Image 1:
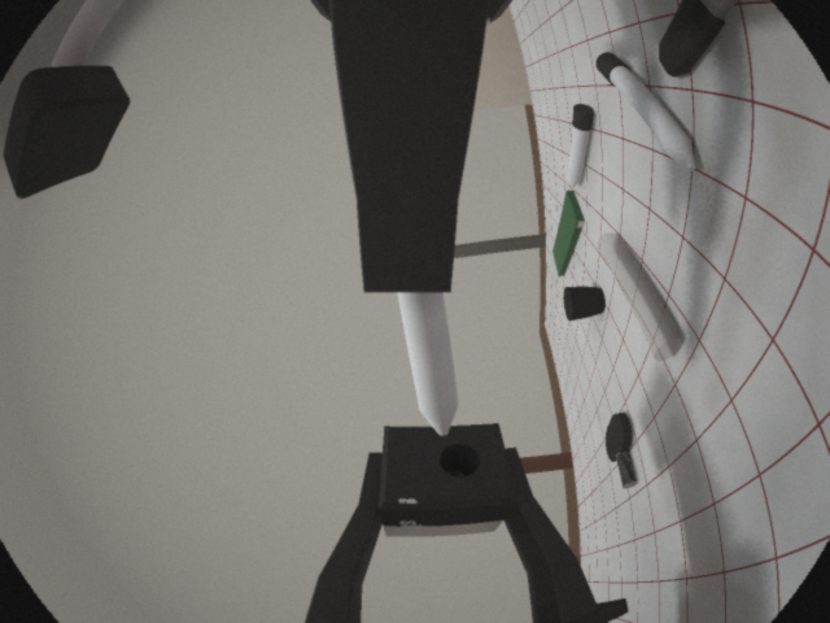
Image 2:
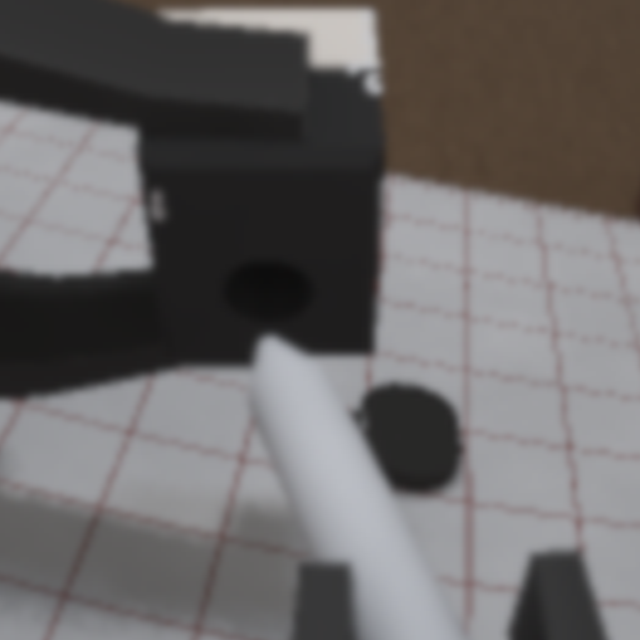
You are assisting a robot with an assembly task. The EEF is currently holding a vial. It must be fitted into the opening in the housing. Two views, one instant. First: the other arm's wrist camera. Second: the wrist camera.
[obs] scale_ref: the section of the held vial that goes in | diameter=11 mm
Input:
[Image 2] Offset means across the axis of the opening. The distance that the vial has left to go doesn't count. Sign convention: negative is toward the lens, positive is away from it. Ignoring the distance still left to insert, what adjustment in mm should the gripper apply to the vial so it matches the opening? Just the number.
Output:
6.8
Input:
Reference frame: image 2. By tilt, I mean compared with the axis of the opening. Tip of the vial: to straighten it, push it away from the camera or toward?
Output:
Toward
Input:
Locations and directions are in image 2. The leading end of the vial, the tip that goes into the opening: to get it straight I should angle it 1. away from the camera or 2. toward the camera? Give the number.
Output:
2
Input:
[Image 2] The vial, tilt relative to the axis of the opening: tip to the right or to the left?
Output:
left
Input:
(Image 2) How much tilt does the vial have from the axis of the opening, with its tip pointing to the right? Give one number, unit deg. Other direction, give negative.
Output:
-16
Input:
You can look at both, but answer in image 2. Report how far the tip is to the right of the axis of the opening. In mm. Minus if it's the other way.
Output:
+0.2
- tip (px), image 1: (443, 432)
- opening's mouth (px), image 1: (459, 459)
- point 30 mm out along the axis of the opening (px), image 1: (473, 402)
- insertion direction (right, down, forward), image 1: [-0.01, 0.86, 0.51]
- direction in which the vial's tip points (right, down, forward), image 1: [0.17, 0.96, 0.24]
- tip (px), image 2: (268, 345)
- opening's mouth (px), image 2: (267, 292)
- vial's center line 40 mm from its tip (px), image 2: (373, 568)
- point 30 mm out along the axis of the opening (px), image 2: (264, 461)
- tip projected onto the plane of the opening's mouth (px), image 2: (270, 260)
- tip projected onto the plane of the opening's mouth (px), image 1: (439, 459)
